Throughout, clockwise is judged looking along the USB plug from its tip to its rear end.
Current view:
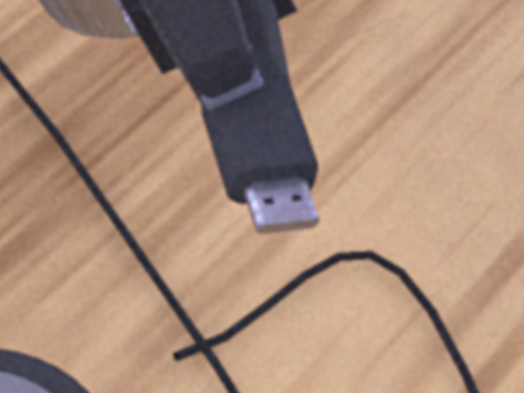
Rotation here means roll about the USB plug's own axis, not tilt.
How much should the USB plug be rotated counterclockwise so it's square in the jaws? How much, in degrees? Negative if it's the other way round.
26
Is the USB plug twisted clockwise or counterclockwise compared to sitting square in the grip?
clockwise
